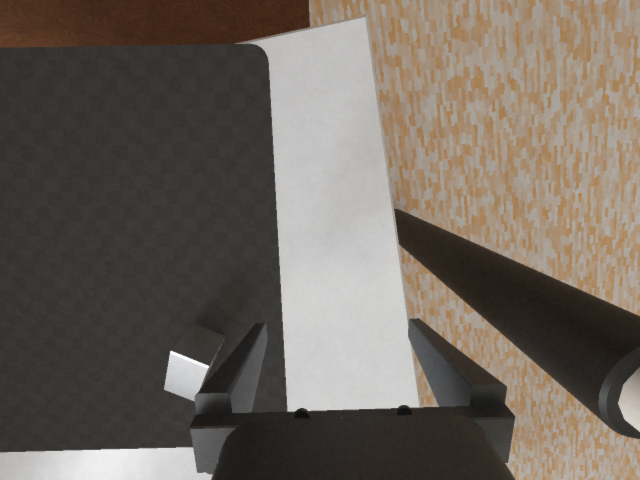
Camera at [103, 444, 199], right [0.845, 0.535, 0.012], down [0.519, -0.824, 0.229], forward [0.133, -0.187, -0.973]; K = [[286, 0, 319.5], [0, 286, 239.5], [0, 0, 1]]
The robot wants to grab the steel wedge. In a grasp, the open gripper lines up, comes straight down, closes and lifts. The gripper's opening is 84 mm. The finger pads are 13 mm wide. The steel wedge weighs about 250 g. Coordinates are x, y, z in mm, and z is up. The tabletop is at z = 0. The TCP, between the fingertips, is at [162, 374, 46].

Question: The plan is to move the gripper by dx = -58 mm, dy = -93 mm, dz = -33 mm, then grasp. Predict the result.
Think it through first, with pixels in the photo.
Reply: Open fingertips: [143, 365] and [256, 362]
Their height above the table: 13 mm
Way in: clear.
The fingers overlap it by 18 mm from their tips.
Width at the pads: 34 mm
Once gripped, the pads press on it about 10° from head-on.
Weight: about 250 g
Center of mass: [192, 363], 2 mm horizontally from the middle of where it's gripped
The pads can hold that.
Answer: It's held firmly, and lifts cleanly.

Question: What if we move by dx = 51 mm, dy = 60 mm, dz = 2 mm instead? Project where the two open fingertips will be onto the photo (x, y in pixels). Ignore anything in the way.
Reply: [397, 296] and [543, 292]
